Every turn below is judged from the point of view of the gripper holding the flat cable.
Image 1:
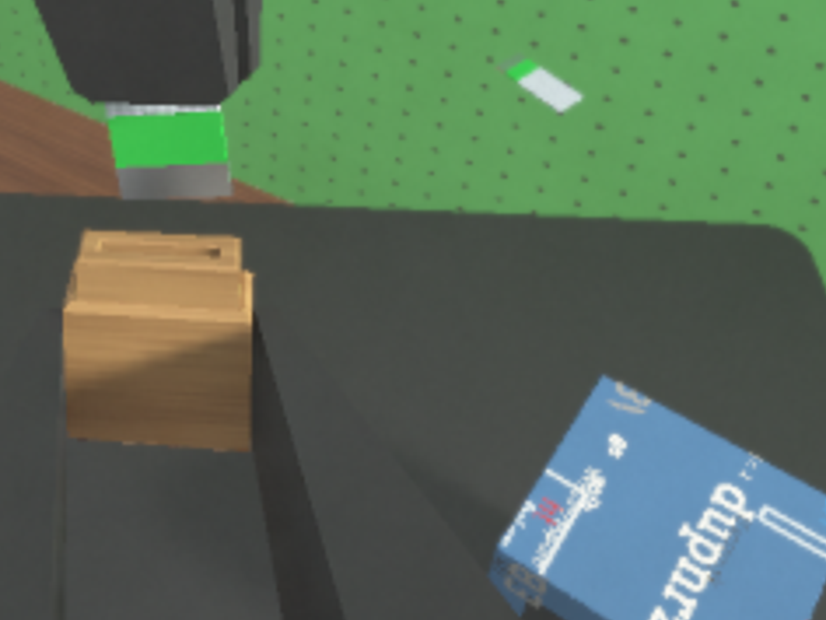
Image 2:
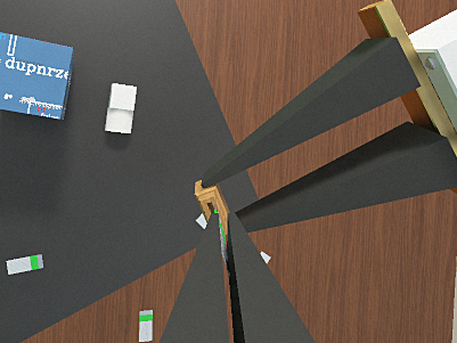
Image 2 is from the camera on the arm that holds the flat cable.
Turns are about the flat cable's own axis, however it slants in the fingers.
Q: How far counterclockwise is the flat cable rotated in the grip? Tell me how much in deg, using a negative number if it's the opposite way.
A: 16
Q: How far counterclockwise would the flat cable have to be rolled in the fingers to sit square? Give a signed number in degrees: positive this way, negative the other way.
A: -16
